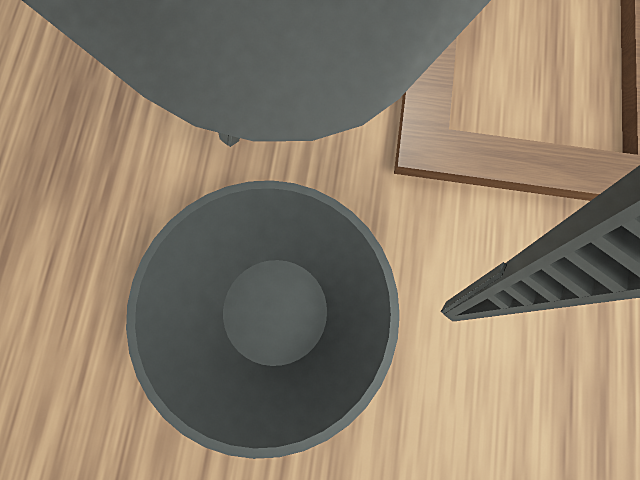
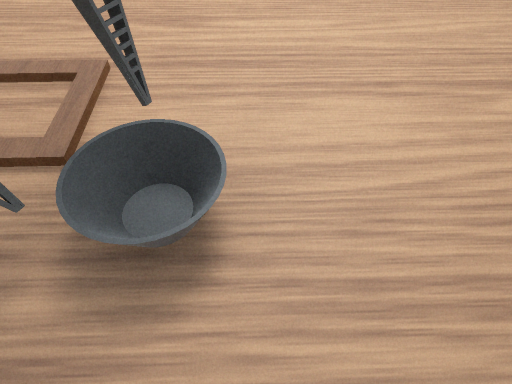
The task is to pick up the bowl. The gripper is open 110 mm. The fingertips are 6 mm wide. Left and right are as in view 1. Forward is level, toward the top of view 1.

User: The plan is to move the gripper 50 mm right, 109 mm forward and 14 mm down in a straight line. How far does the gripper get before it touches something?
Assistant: All the way
